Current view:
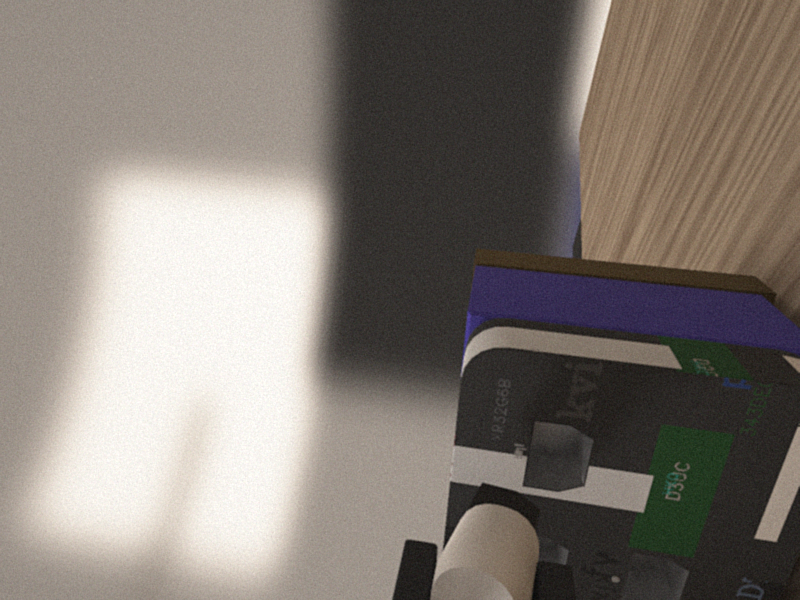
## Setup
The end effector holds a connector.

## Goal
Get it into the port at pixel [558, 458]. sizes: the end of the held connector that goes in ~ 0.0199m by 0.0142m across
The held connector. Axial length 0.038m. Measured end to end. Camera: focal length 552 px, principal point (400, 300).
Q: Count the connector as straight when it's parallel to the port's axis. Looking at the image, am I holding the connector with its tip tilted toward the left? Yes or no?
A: No
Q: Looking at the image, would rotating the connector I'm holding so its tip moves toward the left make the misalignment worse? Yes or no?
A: No
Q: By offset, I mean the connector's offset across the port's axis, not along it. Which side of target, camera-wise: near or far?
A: Far.
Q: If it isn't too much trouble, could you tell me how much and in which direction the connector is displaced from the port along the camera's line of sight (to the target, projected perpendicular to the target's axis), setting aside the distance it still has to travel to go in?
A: 8 mm away from the camera
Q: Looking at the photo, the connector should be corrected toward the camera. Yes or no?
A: Yes
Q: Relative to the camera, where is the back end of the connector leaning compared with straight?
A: Toward the camera
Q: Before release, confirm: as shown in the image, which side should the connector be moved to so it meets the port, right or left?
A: Right
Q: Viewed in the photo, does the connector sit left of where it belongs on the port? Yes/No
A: Yes
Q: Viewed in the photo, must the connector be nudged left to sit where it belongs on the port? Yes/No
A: No
